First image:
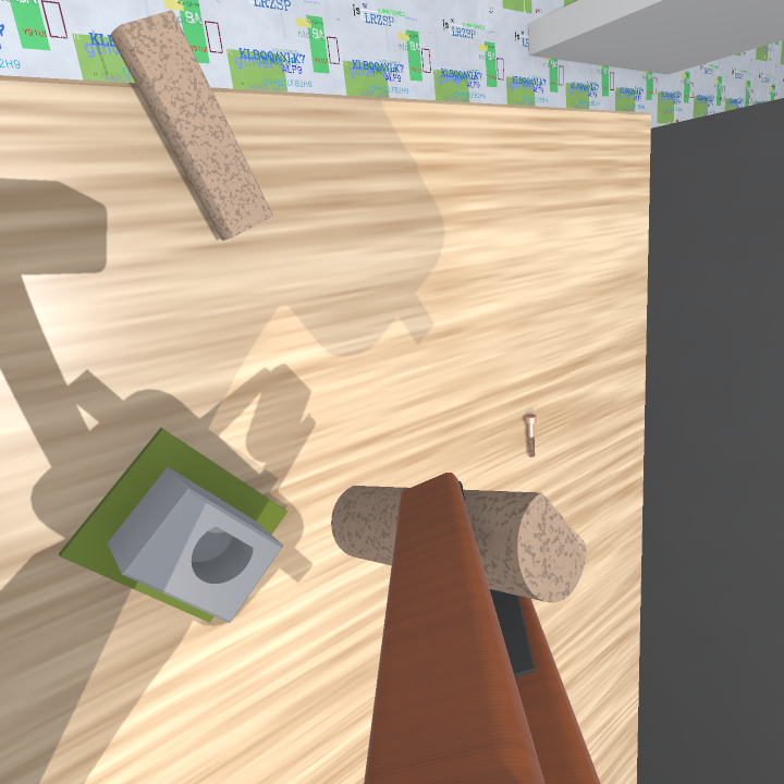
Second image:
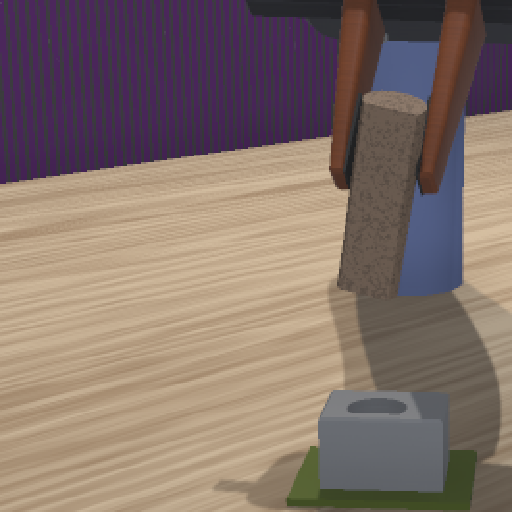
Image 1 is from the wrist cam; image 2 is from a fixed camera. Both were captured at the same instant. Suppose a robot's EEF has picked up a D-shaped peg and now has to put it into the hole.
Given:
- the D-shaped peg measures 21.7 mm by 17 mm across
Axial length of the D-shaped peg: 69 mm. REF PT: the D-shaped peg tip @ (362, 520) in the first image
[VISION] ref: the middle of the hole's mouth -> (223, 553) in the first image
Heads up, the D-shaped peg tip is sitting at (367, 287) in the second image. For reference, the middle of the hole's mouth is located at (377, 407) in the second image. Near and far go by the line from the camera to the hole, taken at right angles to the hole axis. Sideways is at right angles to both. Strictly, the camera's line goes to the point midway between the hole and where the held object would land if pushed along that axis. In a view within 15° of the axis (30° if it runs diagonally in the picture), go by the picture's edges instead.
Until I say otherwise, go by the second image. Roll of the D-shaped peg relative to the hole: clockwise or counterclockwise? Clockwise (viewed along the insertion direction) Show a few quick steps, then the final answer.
Across its tip, its midline runs from (338, 280) to (397, 294)
Matched to the hole, that would run from (337, 281) to (397, 292)
So it's rolled about 7° clockwise
Answer: Clockwise

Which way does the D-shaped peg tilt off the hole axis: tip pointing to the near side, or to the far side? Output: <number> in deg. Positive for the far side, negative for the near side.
14

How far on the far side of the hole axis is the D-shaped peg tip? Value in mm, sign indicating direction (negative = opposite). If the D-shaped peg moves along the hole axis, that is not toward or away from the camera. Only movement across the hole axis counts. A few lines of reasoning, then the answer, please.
The second image: tip at (367, 287), hole at (377, 407)
The first image: tip at (362, 520), hole at (223, 553)
Let g be the gap along the axis, d the offset away from the second image's camera, and s the offset to the right in the second image
s ≈ -2.9 mm
In the second image it looks 42.1 mm out along the axis: 0.95 g + 0.32 d = 42.1
In the first image it looks 34.9 mm across the axis (right is positive): -0.92 d - 0.39 s = 34.9
Solving: g = 56.7 mm, d = -36.7 mm
Answer: -36.7

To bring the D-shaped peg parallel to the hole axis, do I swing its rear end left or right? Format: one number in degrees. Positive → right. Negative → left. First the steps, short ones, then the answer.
Tip at (367, 287)
50 mm back along its center line: (387, 156)
If it were straight, that would be at (365, 145)
The difference has a component of 21.1 px right
At about 2.96 px/mm, that's 21.1 / 2.96 = 7.1 mm
Its rear end leans asin(7.1 / 50) = 8° that way, so its tip points left
Answer: -8
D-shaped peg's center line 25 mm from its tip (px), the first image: (414, 527)
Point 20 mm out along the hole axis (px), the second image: (376, 357)
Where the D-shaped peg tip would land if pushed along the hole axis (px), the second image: (369, 440)
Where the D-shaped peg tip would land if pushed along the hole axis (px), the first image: (280, 468)

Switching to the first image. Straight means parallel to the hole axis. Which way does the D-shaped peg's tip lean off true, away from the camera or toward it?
Away

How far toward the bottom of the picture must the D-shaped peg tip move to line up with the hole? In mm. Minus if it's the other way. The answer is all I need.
36.2
